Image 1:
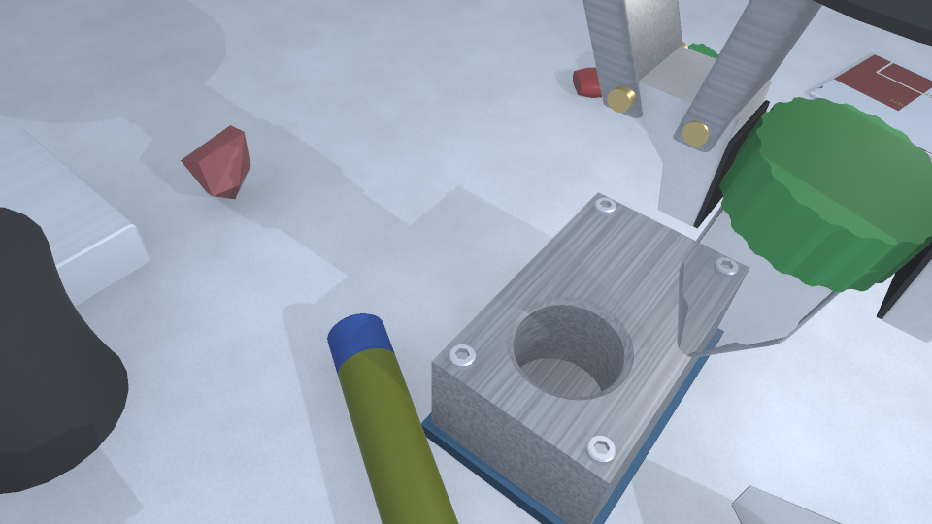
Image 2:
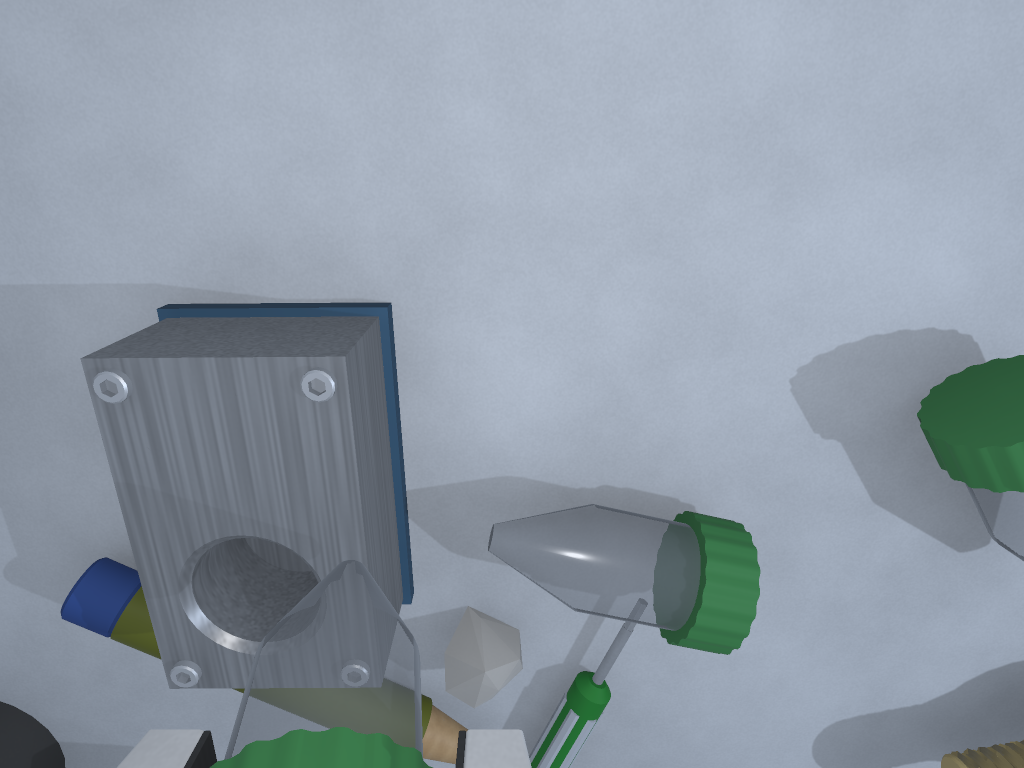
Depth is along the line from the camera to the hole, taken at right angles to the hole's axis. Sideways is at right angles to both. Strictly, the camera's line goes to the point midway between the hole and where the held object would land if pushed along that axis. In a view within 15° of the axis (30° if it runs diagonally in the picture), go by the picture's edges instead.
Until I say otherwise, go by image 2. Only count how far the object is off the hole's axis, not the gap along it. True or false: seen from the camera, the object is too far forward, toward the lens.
True
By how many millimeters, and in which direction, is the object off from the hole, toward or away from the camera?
23.5 mm toward the camera
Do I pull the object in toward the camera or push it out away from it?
Push it out away from the camera, 23.5 mm.
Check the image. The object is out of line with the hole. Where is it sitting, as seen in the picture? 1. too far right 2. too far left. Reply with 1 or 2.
1
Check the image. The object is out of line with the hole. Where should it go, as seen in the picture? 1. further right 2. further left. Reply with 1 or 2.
2
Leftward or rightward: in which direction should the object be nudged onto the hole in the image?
Leftward
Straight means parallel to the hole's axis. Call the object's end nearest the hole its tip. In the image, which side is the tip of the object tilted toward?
Left
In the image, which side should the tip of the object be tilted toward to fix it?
Right
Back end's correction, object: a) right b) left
b
